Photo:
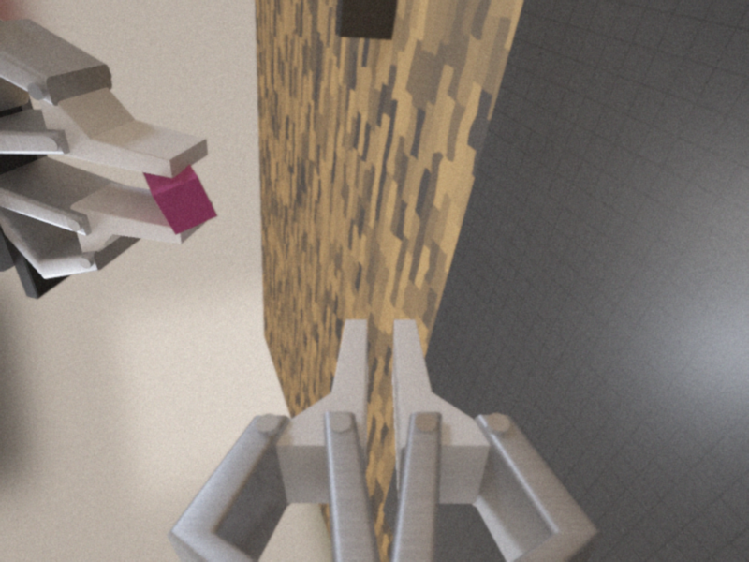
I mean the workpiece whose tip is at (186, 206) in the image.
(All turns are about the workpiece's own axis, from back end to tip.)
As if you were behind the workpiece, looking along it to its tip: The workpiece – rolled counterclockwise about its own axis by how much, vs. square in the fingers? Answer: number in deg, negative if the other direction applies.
-19
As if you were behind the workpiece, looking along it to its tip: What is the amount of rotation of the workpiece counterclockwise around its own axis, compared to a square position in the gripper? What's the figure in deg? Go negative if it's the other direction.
-19
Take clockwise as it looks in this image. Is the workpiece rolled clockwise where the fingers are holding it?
no
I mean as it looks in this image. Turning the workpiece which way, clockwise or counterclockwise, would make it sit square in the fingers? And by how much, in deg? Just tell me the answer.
clockwise, 19 deg
